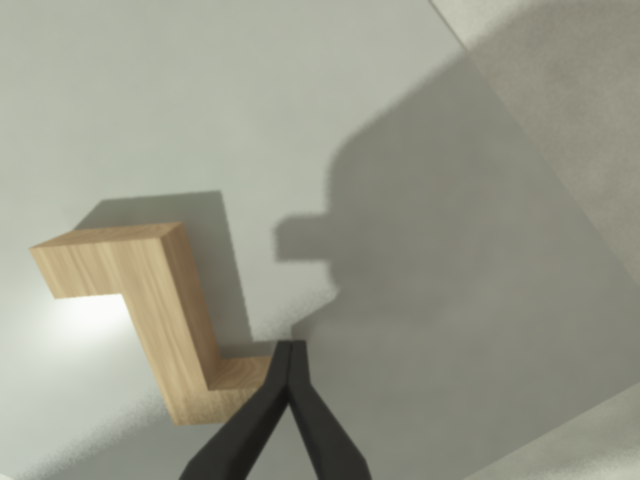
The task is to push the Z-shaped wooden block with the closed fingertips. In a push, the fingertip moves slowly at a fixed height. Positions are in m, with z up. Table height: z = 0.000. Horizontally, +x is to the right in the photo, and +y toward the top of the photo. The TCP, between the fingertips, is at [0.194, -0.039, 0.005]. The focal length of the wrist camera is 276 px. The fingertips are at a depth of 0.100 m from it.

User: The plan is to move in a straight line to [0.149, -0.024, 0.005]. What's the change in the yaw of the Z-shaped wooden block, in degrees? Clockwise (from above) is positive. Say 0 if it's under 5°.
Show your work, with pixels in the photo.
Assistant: The push goes from [292, 352] to [158, 319].
In the photo, it goes mostly left.
The center of mass is at [178, 331]. Projected to the push's height, it's at [181, 327].
The push's line passes through the center of mass.
Pushing left, through the center of mass, slides it with almost no turn.
Answer: 0
